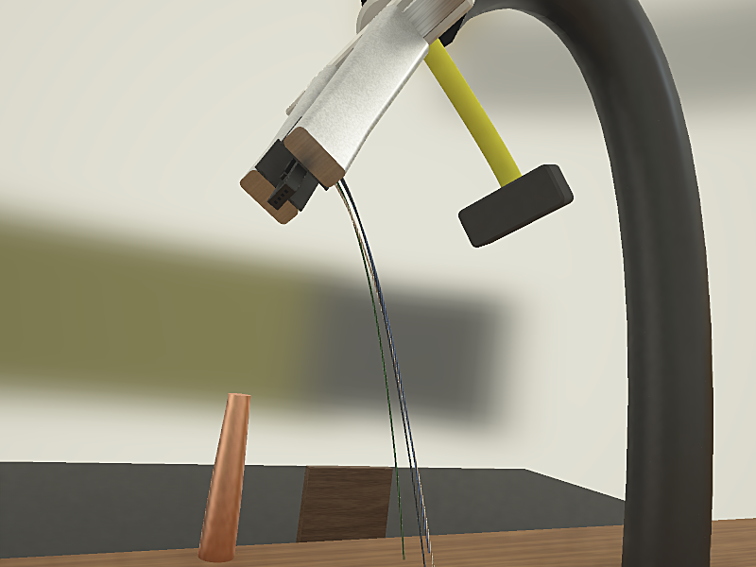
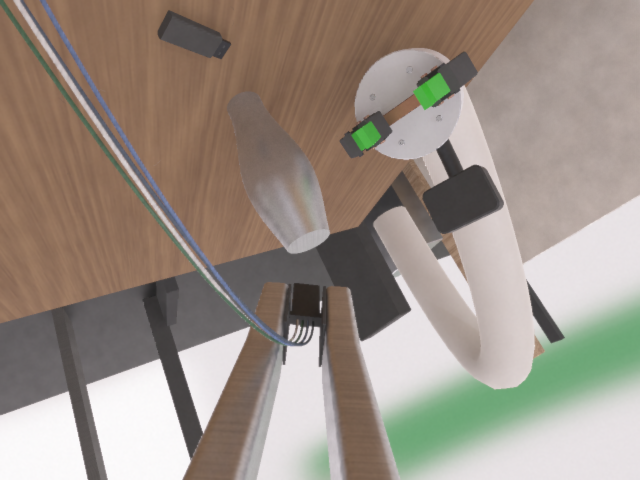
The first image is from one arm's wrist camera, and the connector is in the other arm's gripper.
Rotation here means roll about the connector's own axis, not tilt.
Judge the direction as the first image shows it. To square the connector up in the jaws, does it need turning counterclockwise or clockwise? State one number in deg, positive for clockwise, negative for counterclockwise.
4
